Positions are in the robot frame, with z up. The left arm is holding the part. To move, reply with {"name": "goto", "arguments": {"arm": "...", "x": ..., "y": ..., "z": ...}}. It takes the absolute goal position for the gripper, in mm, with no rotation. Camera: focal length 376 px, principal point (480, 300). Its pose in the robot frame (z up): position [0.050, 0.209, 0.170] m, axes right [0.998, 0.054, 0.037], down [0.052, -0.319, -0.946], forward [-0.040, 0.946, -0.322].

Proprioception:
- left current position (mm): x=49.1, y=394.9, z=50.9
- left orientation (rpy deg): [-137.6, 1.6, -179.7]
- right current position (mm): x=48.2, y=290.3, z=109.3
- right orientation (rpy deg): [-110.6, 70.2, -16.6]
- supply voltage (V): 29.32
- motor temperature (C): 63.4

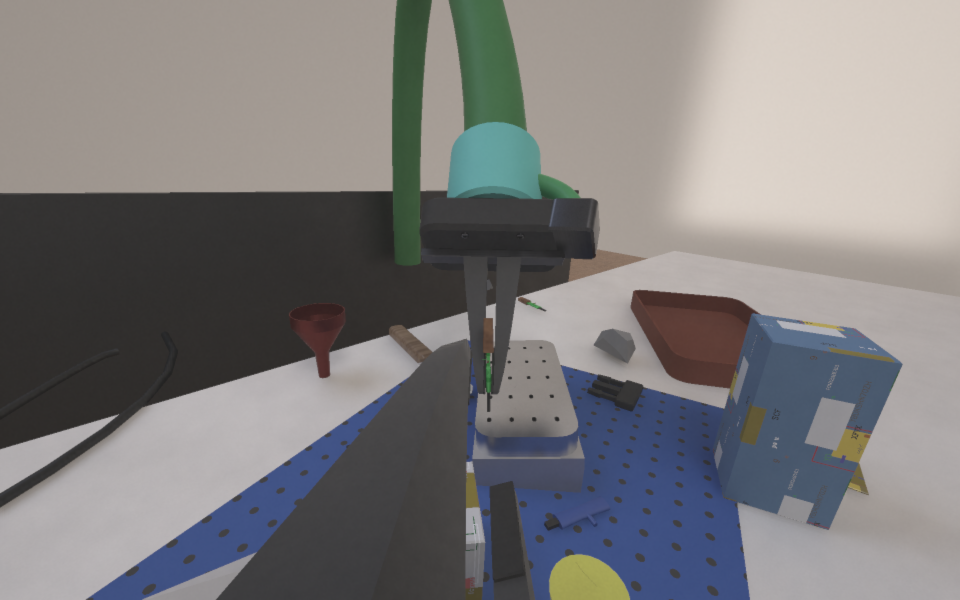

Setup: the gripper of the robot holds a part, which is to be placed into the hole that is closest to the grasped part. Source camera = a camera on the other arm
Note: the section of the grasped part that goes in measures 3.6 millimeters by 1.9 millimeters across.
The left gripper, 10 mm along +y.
{"name": "goto", "arguments": {"arm": "left", "x": 49.1, "y": 404.9, "z": 50.9}}

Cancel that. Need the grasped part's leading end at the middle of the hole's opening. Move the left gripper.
{"name": "goto", "arguments": {"arm": "left", "x": 49.6, "y": 397.1, "z": 43.4}}
